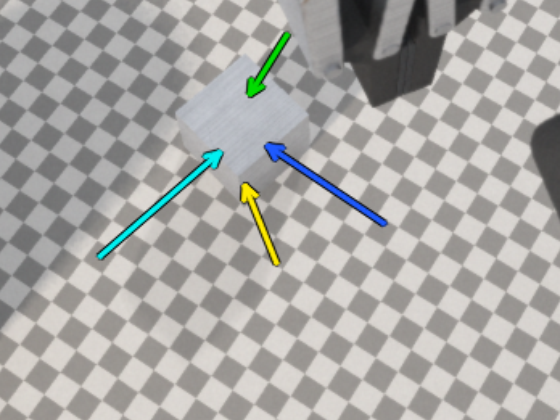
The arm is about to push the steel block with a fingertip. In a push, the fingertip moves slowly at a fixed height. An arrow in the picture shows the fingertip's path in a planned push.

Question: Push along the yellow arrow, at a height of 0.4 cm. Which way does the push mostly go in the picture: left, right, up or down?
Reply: up

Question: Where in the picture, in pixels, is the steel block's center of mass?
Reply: [244, 131]

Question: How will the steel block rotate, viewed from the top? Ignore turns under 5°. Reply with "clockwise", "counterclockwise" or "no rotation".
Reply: clockwise
